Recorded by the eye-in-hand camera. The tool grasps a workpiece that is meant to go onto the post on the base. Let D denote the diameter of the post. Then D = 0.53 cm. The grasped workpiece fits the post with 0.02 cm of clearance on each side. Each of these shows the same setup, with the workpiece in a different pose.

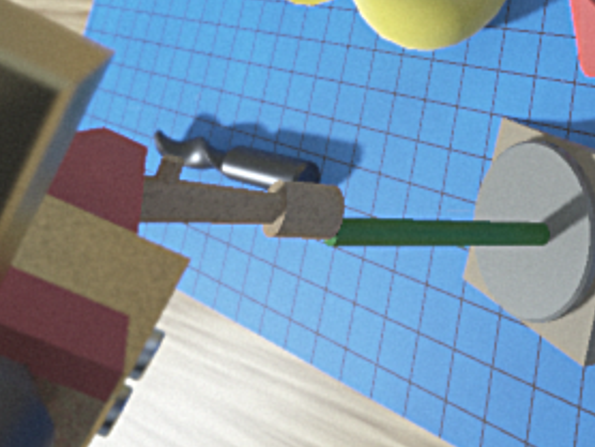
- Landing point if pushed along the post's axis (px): [333, 212]

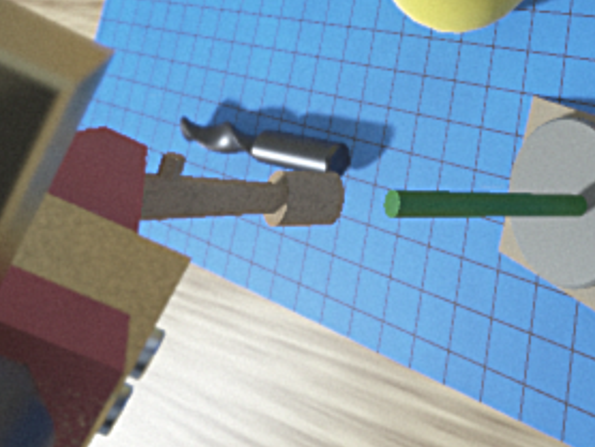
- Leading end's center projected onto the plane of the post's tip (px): [375, 199]
